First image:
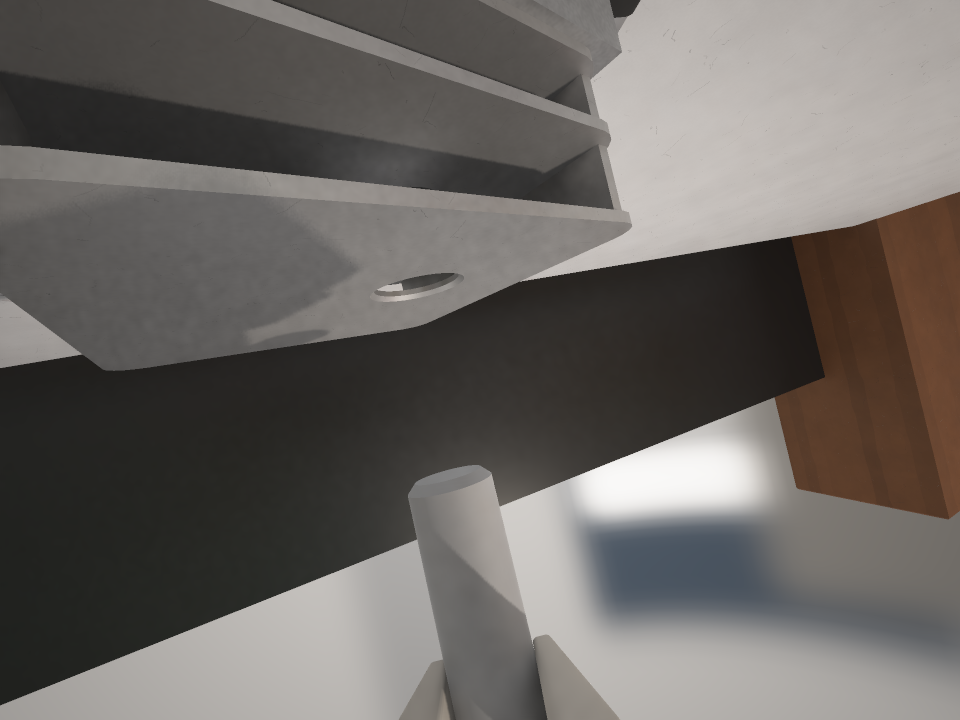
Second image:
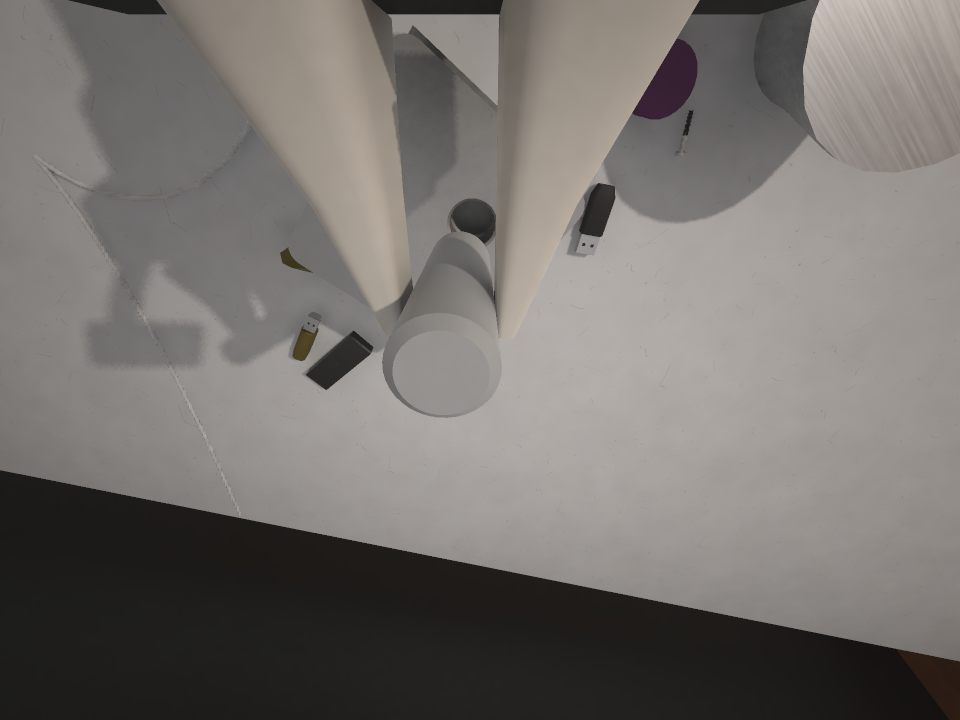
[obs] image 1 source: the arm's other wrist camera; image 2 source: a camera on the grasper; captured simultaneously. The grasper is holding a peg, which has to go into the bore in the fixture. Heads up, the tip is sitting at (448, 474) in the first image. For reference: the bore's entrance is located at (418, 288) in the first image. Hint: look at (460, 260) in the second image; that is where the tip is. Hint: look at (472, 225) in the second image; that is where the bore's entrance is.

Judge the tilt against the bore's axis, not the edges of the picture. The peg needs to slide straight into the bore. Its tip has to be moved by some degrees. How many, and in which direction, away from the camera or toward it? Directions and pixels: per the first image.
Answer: 7 degrees, toward the camera.

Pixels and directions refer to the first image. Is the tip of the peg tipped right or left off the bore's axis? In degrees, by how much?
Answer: 1 degree right
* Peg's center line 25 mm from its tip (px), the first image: (474, 589)
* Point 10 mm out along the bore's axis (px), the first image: (428, 331)
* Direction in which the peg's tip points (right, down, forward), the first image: [-0.24, -0.96, 0.12]
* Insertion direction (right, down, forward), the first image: [-0.23, -0.97, 0.00]
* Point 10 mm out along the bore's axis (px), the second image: (471, 232)
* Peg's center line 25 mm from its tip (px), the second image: (456, 282)
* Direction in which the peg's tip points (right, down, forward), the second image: [-0.01, -0.46, 0.89]
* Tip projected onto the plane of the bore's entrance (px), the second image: (464, 225)
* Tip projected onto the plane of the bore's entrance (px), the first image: (404, 291)
